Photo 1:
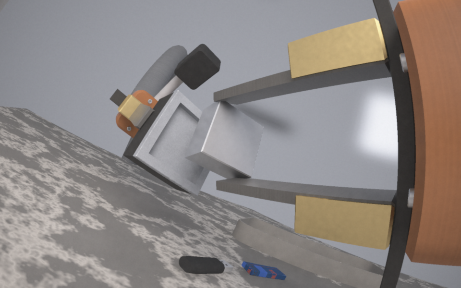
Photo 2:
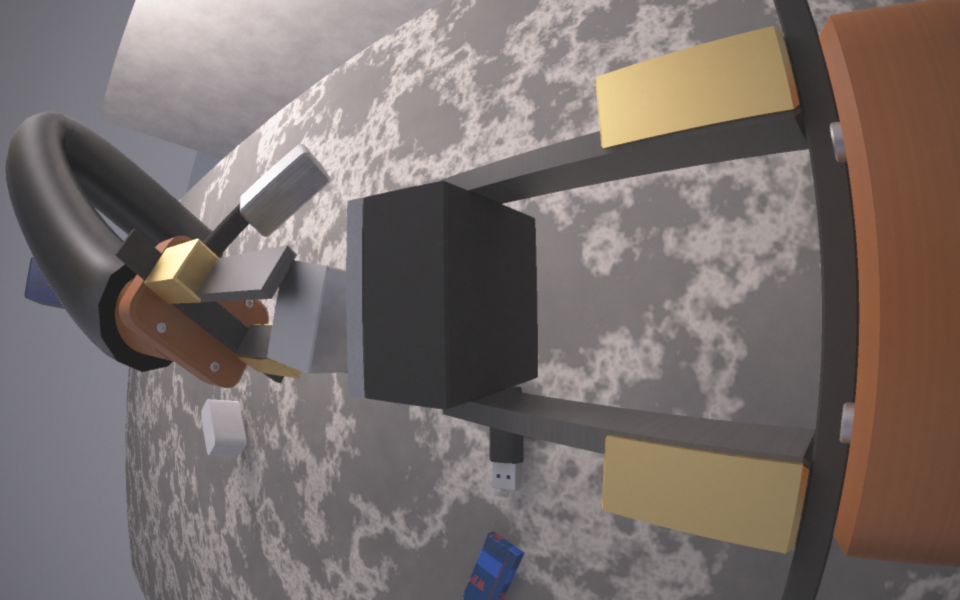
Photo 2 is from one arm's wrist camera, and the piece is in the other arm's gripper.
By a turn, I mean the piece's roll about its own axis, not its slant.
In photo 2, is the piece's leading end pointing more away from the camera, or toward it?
toward
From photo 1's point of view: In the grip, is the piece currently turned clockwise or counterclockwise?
clockwise
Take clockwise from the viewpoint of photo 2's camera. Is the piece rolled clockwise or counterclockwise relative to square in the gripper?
counterclockwise
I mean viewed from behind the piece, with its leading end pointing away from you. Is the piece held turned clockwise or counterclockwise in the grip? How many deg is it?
29 degrees clockwise
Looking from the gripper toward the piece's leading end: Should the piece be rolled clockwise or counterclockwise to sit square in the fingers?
counterclockwise
